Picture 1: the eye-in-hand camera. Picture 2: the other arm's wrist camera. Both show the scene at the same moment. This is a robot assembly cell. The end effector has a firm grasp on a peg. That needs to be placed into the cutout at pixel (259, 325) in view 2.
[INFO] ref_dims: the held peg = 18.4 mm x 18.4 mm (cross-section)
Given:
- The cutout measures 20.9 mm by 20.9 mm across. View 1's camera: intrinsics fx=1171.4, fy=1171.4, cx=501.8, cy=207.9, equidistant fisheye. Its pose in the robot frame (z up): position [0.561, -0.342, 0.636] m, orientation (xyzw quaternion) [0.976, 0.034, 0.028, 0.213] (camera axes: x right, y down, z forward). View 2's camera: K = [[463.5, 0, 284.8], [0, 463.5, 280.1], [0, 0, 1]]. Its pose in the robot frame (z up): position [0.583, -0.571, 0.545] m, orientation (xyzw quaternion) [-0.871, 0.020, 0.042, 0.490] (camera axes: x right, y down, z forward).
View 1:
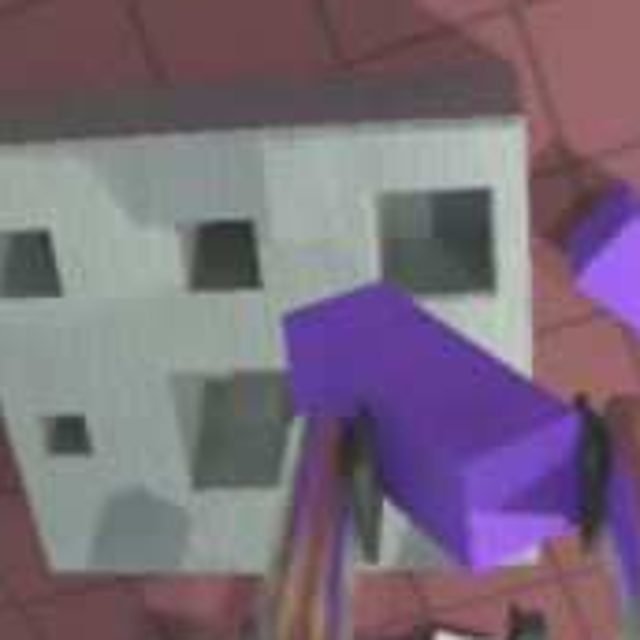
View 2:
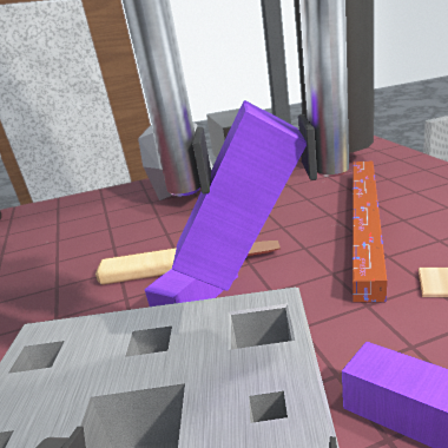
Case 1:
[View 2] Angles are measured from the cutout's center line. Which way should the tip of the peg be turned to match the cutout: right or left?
Right

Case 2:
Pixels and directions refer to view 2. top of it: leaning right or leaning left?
right

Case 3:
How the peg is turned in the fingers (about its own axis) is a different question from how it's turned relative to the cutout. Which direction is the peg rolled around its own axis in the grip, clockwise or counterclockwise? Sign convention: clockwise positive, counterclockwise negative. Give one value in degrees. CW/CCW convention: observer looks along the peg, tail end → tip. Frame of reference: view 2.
-1

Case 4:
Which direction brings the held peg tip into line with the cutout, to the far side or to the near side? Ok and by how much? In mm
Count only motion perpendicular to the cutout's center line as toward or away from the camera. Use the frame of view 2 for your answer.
2 mm to the far side

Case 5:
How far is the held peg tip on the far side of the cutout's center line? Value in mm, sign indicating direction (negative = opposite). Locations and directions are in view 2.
-2

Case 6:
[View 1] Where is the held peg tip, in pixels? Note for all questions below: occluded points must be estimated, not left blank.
(336, 345)

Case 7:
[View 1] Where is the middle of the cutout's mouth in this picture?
(433, 246)

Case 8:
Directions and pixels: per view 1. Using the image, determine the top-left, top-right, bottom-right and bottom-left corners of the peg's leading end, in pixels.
(281, 314), (377, 282), (386, 373), (295, 408)

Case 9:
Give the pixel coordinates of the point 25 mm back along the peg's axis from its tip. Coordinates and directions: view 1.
(418, 411)

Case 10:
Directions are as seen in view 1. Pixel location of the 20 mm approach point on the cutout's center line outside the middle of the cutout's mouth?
(432, 300)

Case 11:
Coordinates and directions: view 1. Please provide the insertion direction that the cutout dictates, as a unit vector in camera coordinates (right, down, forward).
[-0.04, -0.42, 0.91]

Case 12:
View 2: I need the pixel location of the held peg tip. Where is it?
(201, 267)

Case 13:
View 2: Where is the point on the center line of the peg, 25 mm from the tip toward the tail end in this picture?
(234, 200)

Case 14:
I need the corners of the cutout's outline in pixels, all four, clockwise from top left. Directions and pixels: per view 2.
(230, 312), (285, 305), (291, 339), (230, 347)

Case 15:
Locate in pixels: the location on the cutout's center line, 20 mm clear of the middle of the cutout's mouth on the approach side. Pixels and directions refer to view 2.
(252, 277)

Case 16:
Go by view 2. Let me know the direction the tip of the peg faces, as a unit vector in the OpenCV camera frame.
[-0.47, 0.79, 0.38]

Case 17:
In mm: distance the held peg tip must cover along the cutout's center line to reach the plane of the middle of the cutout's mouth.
28 mm

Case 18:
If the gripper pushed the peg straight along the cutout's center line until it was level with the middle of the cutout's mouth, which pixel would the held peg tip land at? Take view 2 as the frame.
(216, 336)

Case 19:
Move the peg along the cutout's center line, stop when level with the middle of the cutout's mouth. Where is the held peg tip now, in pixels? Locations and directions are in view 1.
(349, 265)
